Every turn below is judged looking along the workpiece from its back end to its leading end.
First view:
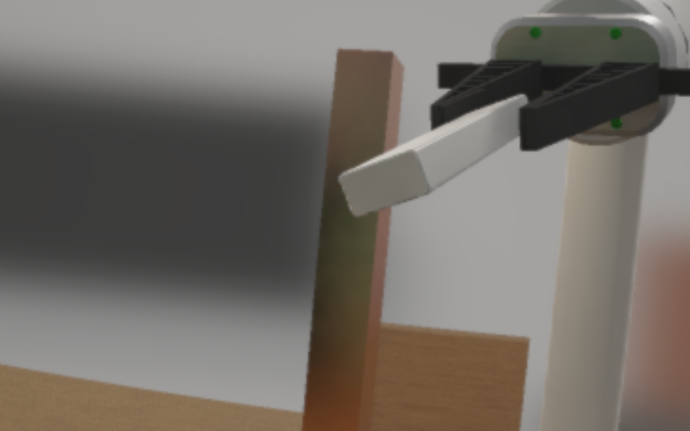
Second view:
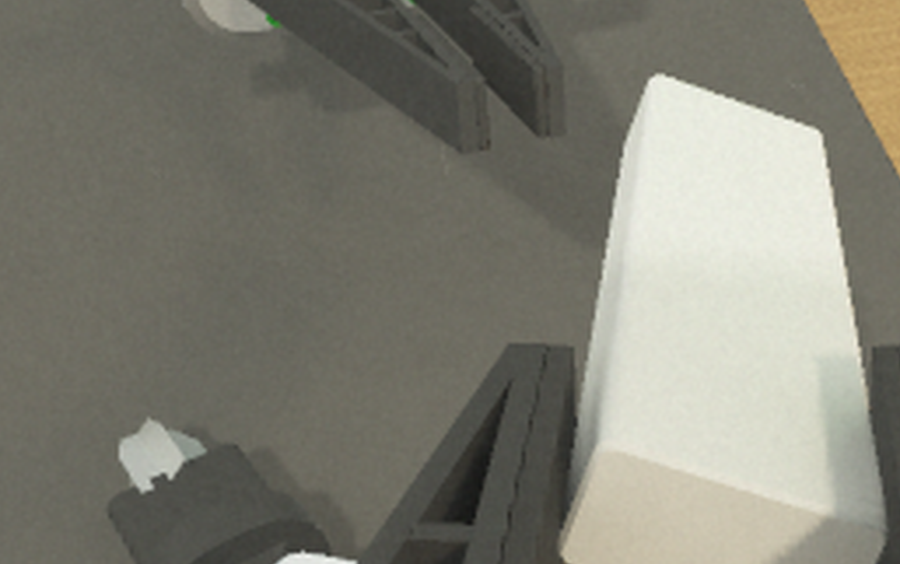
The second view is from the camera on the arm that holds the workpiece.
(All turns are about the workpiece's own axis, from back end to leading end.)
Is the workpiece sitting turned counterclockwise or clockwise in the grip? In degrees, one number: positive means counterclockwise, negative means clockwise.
-20
